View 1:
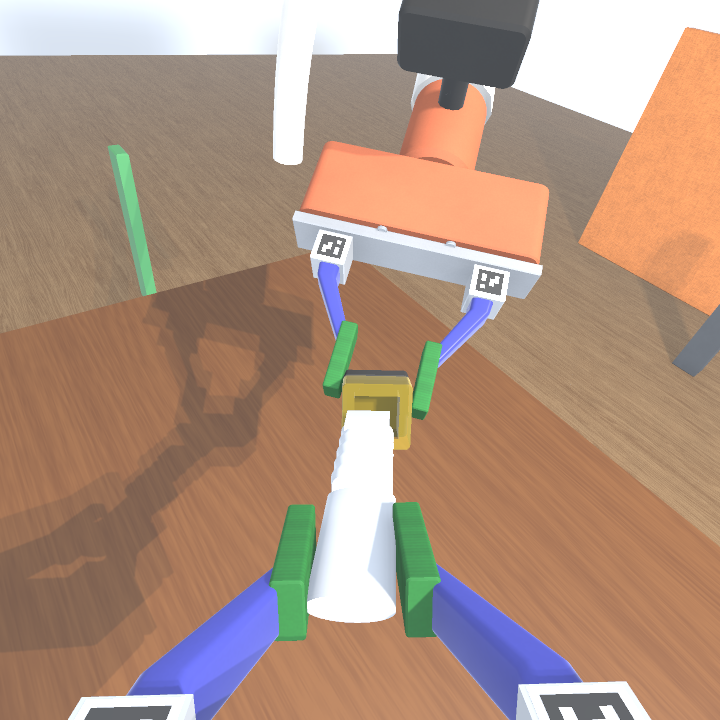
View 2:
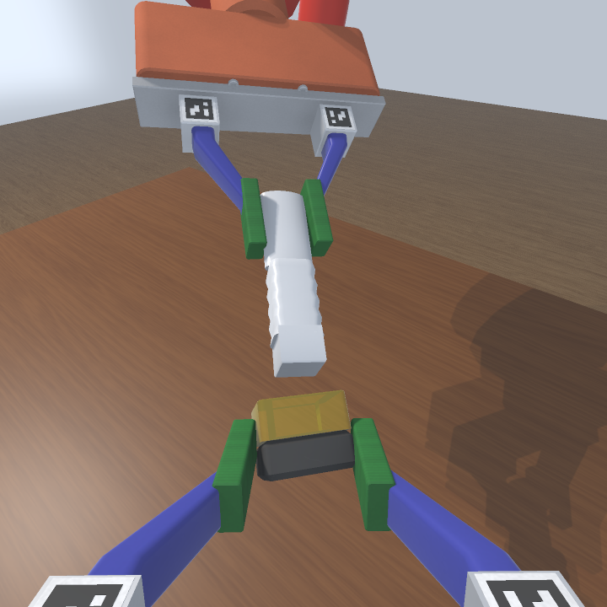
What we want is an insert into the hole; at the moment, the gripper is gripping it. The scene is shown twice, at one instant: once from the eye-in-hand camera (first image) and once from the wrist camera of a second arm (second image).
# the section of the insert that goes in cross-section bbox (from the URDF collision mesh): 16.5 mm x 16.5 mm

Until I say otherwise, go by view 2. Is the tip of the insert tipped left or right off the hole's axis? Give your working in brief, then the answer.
Tip at (299, 369)
50 mm back along its center line: (288, 258)
If it were straight, that would be at (282, 252)
The difference has a component of 5.1 px right
At about 2.36 px/mm, that's 5.1 / 2.36 = 2.2 mm
Its back end leans asin(2.2 / 50) = 3° that way, so its tip points left
Answer: Left

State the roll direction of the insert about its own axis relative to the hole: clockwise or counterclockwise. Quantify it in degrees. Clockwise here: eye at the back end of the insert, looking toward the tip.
2° counterclockwise

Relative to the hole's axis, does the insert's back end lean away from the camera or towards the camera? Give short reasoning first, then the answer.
Tip at (299, 369)
50 mm back along its center line: (288, 258)
If it were straight, that would be at (282, 252)
The difference has a component of 6.5 px away from the camera
At about 1.14 px/mm, that's 6.5 / 1.14 = 5.7 mm
Its back end leans asin(5.7 / 50) = 7° that way, so its tip points towards the camera
Answer: Away

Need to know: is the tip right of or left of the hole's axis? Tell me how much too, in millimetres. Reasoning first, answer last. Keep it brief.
Tip at (299, 369), hole at (294, 401)
Gap along the axis ≈ 11.3 mm
Pushed straight in, it lands at (304, 400)
Its miss has a component of 9.4 px right
Scale that way ≈ 2.8 px/mm
Offset = 9.4 / 2.8 = 3.4 mm
Answer: 3.4 mm right
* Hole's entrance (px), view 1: (376, 417)
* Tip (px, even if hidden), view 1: (368, 428)
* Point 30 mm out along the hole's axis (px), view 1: (379, 448)
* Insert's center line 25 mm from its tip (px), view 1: (365, 462)
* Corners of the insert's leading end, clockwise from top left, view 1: (348, 410), (388, 411), (388, 446), (349, 445)
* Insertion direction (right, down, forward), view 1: [0.00, -0.24, 0.97]
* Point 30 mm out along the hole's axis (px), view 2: (284, 322)
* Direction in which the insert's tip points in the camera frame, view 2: [0.10, 0.88, -0.47]
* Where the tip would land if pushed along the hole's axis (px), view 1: (368, 418)

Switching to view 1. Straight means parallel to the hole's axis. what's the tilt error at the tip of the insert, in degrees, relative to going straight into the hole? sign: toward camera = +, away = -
+6°

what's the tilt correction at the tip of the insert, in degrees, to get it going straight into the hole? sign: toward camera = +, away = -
-6°
